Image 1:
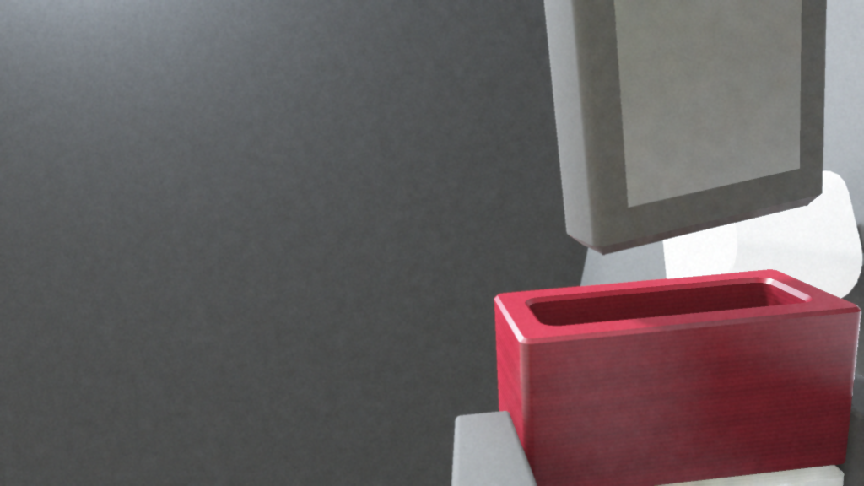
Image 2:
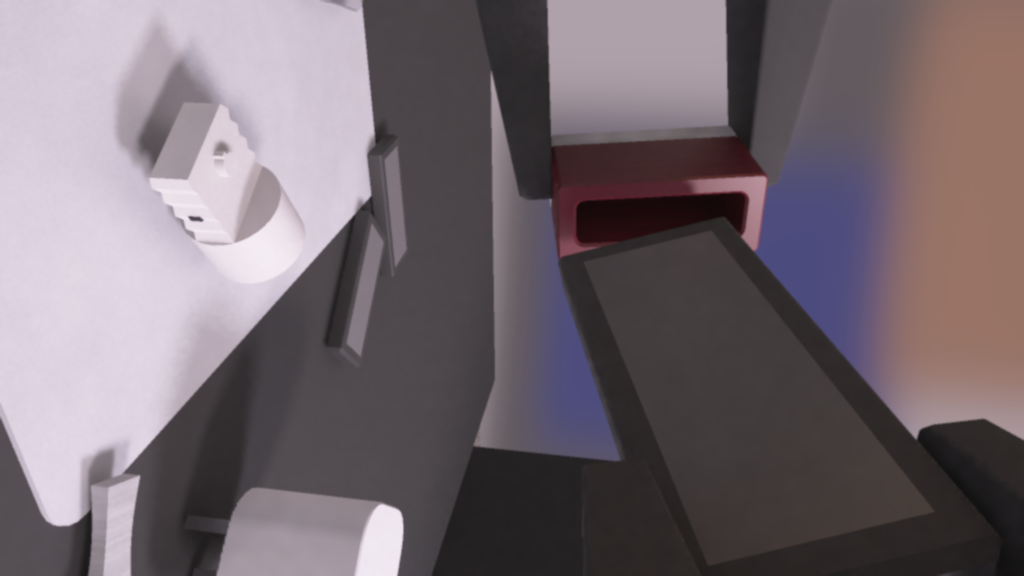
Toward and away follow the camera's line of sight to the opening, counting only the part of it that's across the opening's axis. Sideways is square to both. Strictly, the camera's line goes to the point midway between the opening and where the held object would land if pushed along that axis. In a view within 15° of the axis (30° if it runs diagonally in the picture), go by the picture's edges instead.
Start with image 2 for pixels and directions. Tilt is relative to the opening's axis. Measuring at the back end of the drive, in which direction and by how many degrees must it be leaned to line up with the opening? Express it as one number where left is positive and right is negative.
+6°

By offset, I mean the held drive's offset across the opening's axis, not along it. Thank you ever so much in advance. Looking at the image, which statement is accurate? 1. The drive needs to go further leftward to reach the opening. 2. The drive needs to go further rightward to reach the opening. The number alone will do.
2

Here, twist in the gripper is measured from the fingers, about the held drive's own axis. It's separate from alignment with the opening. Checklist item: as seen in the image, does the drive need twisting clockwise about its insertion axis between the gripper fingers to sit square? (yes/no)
Yes

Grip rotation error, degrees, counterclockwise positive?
+9°

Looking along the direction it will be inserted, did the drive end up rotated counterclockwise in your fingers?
Yes

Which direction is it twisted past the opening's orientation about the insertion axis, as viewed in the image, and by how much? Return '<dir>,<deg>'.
counterclockwise,9

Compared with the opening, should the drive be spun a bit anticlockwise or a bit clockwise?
clockwise
